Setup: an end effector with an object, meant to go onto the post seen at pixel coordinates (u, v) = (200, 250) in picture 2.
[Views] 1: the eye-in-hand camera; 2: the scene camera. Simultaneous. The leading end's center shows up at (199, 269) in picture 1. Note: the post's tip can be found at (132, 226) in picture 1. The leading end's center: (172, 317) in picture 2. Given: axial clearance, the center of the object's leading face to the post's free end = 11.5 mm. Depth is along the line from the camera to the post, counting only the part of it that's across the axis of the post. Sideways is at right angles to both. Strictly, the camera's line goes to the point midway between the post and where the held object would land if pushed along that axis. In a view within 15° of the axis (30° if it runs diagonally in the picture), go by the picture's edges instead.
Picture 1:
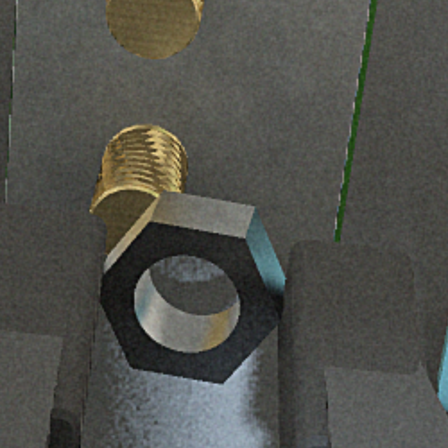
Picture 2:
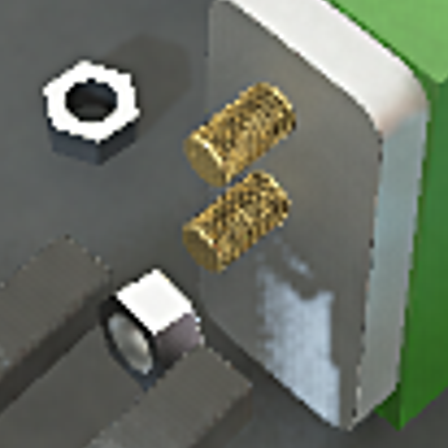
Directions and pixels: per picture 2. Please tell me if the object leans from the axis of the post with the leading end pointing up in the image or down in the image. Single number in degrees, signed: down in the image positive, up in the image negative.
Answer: 6
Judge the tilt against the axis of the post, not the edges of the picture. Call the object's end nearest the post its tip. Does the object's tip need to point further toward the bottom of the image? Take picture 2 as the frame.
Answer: No
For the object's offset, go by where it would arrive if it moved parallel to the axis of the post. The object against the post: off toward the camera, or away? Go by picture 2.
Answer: toward the camera
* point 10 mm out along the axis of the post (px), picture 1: (120, 282)
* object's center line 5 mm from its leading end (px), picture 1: (190, 294)
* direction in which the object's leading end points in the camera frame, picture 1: [0.08, -0.42, 0.91]
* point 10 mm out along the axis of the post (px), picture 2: (146, 294)
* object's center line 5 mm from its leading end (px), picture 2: (142, 336)
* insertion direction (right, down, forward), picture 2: [0.68, -0.52, 0.52]
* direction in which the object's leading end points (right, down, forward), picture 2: [0.73, -0.41, 0.54]
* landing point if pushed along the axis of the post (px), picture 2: (235, 265)
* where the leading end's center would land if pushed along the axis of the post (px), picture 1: (208, 204)
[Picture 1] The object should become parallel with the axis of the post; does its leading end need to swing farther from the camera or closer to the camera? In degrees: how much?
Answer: 4° closer
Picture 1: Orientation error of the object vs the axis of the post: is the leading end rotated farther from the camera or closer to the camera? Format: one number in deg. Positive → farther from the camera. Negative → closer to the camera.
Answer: 4
